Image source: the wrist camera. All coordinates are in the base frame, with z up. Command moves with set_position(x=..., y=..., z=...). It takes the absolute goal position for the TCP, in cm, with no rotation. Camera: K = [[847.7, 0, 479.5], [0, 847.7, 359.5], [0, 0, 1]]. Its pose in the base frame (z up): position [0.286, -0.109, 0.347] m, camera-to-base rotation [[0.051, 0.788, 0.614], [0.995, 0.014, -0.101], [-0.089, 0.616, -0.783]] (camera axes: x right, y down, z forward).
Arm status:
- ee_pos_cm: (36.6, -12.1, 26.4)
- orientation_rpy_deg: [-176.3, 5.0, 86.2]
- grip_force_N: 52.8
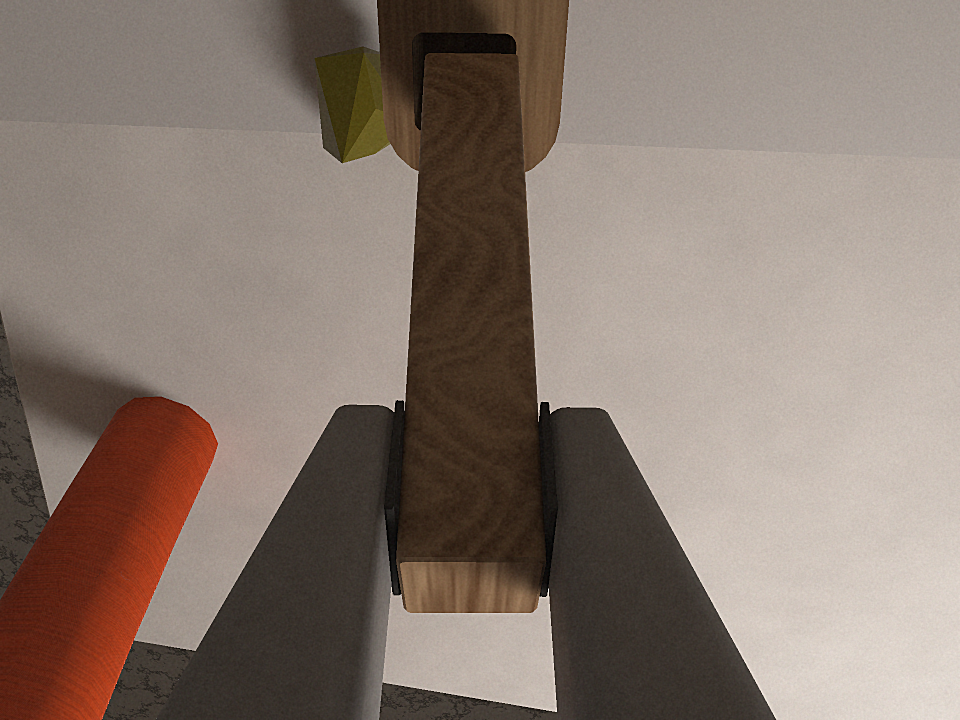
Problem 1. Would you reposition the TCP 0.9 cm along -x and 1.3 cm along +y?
set_position(x=35.7, y=-10.8, z=26.4)

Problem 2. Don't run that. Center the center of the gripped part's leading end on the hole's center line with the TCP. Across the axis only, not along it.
set_position(x=36.6, y=-12.3, z=26.4)
